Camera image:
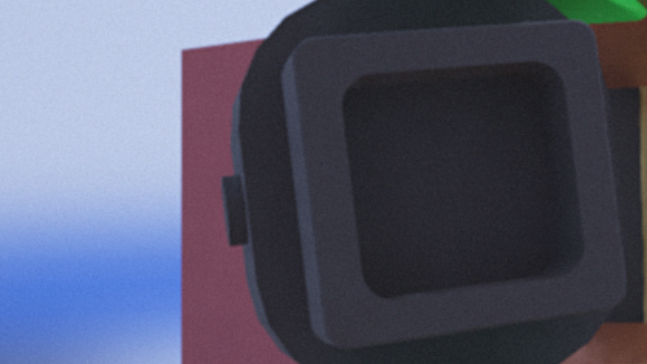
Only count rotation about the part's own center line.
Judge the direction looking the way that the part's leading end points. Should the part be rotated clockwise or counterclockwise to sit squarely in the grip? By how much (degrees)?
Counterclockwise, 6°
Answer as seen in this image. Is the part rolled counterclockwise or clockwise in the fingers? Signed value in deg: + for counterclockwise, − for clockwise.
6
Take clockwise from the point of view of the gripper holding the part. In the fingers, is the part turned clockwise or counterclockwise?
Clockwise
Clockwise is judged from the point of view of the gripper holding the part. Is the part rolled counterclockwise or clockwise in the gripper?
Clockwise
